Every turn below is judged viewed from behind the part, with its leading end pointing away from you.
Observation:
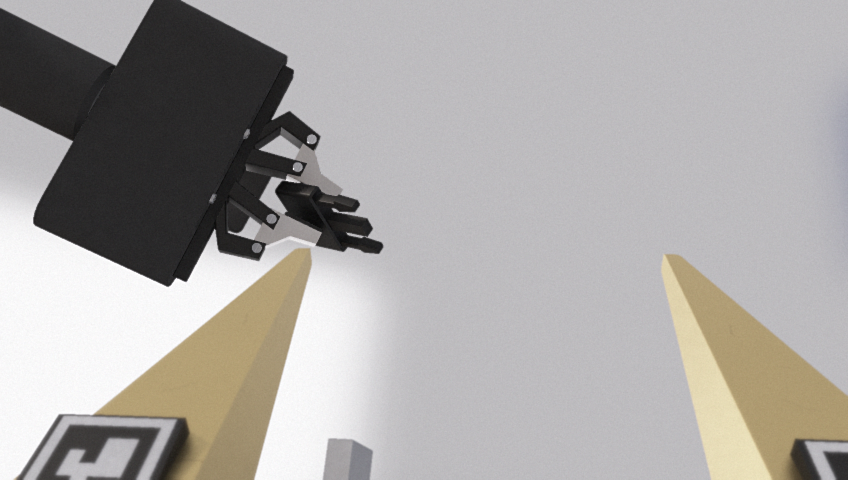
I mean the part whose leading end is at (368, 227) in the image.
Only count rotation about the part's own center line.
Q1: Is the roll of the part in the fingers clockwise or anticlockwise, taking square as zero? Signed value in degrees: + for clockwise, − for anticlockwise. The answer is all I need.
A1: -18.7
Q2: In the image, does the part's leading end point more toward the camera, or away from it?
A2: toward
